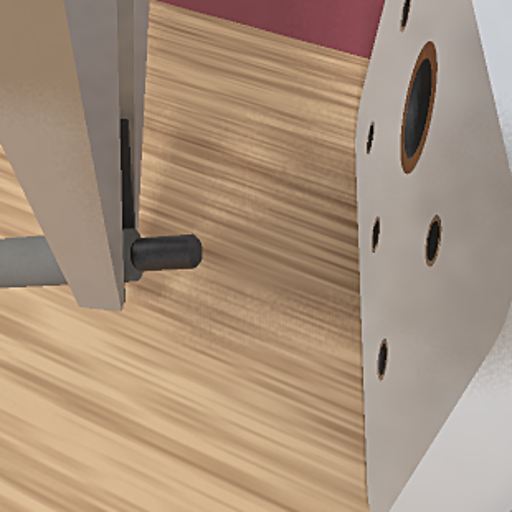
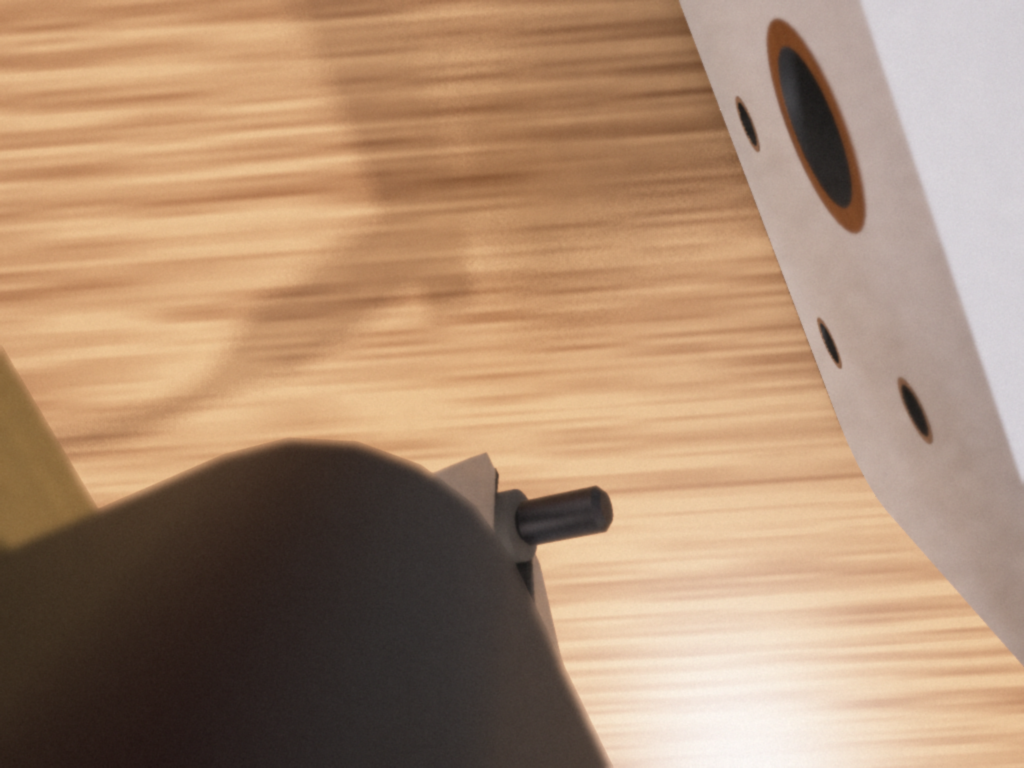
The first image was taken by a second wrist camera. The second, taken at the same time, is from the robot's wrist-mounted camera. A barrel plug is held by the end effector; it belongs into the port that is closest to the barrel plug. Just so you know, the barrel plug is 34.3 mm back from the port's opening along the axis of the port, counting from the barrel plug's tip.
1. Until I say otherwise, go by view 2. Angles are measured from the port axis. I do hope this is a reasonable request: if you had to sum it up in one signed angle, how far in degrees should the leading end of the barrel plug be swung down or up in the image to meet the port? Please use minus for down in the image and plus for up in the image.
+10°
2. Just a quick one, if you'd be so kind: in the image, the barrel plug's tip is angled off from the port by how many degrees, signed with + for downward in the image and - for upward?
+10°
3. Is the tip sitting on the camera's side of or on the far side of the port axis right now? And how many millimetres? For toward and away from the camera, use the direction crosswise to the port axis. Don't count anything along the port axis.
far side, 6.6 mm
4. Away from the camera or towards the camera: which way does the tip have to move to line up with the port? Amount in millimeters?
towards, 6.6 mm
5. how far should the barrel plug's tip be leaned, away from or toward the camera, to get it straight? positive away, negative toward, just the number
+15°
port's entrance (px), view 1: (433,241)
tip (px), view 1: (198,251)
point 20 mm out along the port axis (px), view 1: (295,227)
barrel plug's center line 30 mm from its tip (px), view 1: (33,261)
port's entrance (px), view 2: (915,410)
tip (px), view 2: (606,507)
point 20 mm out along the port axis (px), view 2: (734,482)
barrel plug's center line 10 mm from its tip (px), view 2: (529,523)
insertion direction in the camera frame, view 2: [0.91, -0.39, -0.13]
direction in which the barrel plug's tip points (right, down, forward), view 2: [0.89, -0.23, -0.39]
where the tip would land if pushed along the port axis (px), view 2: (891,392)
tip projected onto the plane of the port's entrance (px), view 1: (419,273)
